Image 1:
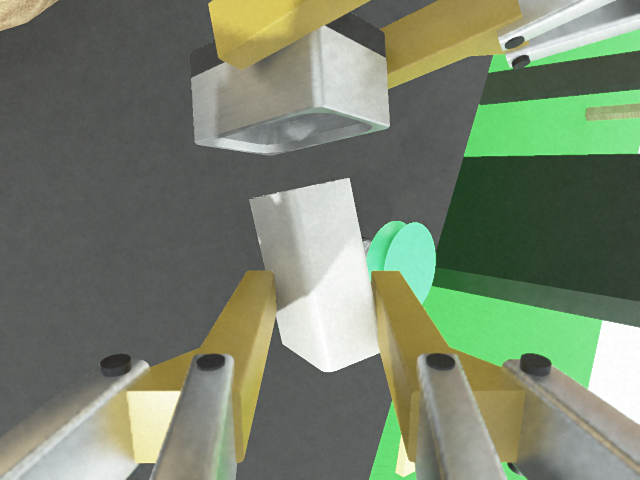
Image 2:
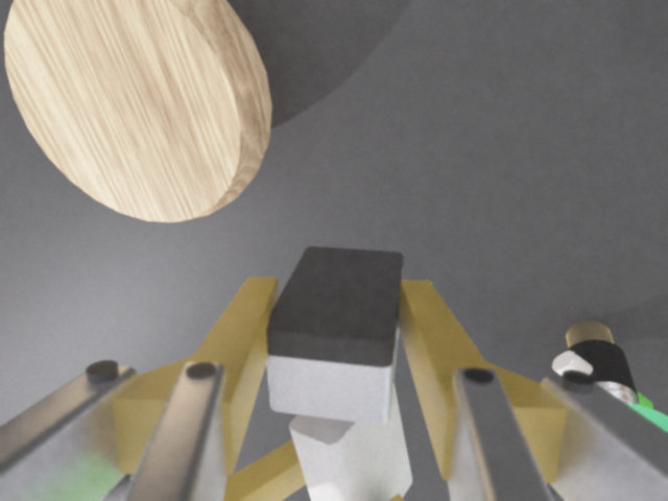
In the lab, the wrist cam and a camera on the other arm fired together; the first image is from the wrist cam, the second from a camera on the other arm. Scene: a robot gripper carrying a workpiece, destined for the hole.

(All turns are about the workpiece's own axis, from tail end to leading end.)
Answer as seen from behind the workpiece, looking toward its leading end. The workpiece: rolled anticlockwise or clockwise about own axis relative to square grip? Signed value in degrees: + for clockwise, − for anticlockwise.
25
